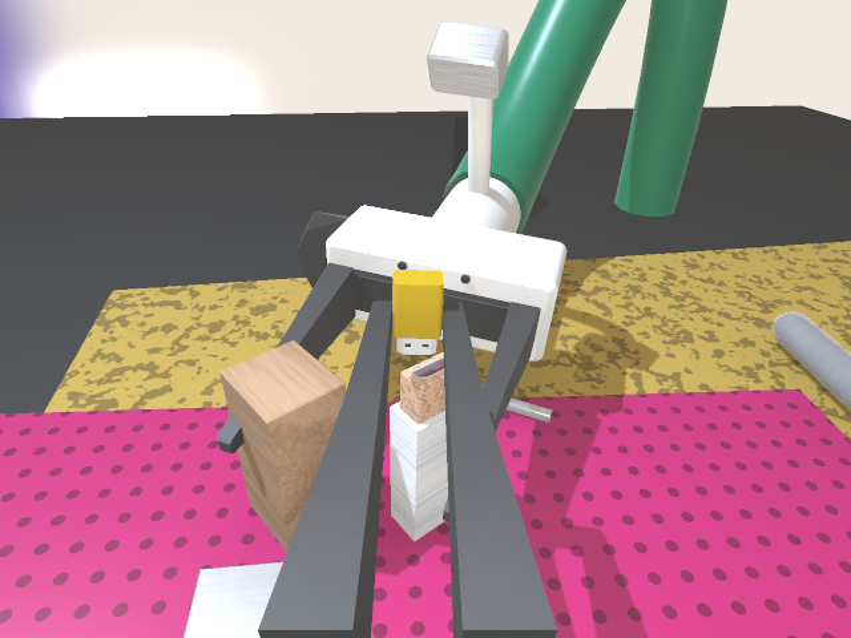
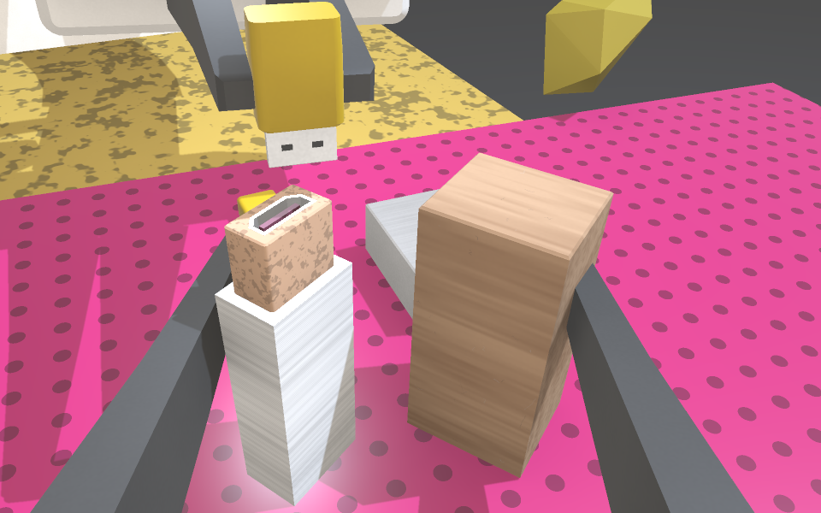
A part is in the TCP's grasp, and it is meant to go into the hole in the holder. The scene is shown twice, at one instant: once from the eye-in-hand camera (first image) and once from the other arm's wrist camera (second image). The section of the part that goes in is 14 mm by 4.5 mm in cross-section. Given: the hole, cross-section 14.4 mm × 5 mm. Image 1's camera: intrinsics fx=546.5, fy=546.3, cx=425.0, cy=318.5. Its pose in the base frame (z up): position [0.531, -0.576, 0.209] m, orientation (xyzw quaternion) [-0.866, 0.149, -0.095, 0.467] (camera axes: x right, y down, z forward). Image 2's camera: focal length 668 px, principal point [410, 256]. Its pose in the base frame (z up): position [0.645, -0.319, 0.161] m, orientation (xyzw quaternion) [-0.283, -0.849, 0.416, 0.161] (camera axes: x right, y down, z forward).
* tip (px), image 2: [301, 159]
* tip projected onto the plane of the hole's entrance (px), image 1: [416, 373]
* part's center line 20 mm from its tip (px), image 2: [295, 65]
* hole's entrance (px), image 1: [432, 368]
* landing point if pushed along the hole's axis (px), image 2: [304, 200]
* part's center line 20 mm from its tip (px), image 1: [417, 303]
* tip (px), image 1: [416, 351]
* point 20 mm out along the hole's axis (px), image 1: [433, 323]
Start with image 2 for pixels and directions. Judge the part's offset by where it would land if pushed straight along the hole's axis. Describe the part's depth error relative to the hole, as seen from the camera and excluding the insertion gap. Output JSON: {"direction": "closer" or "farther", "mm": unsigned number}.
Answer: {"direction": "farther", "mm": 3.8}
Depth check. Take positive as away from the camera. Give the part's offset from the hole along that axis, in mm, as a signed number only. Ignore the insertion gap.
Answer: +3.8
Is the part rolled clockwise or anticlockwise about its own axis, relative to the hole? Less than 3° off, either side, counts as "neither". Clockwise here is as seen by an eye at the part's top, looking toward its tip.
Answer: clockwise
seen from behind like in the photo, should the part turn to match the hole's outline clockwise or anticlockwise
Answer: anticlockwise
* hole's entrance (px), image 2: [279, 212]
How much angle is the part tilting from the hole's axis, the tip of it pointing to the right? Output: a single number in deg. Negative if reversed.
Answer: 0
